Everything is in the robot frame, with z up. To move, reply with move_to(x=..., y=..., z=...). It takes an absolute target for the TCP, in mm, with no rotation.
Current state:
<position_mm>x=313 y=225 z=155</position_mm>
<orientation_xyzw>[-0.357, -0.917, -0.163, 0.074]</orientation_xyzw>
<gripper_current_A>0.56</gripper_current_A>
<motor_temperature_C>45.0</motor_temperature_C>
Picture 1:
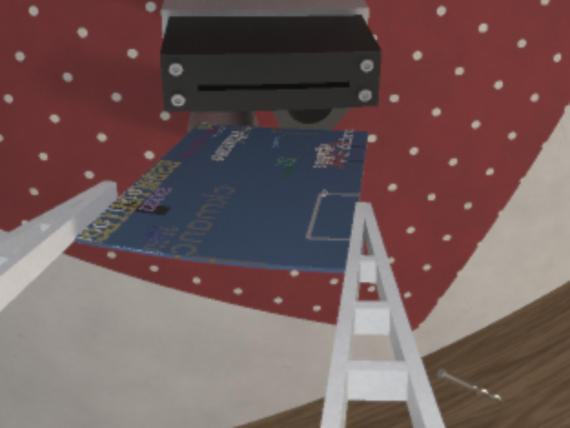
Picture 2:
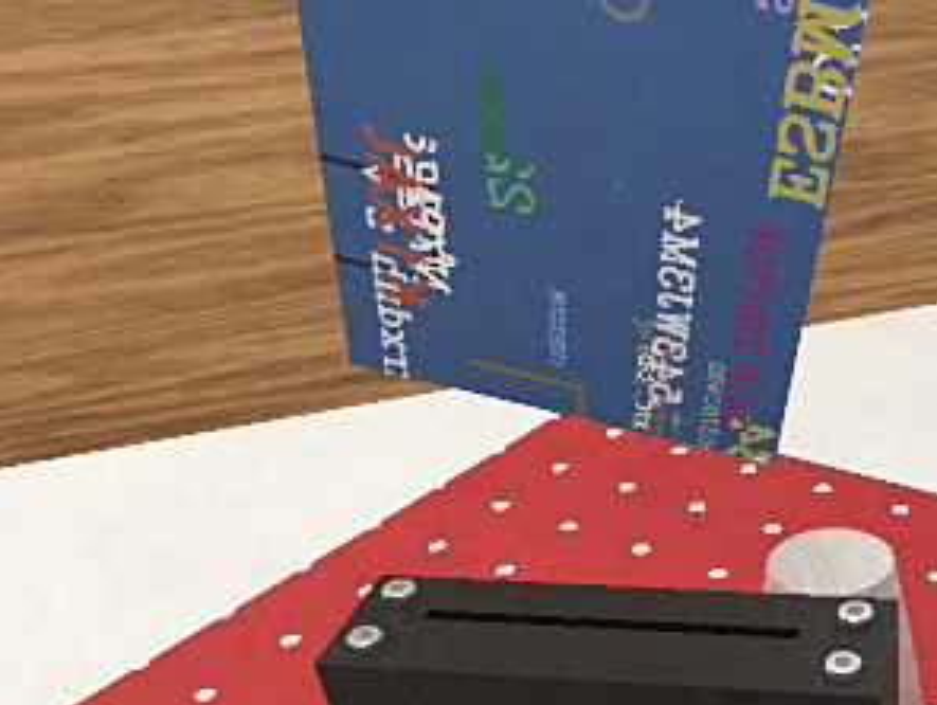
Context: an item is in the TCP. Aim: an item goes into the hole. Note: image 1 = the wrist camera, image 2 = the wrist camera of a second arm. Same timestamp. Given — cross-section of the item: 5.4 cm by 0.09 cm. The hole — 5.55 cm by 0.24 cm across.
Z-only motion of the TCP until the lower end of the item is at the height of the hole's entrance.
move_to(x=313, y=225, z=122)
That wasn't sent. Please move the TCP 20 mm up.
move_to(x=313, y=225, z=175)
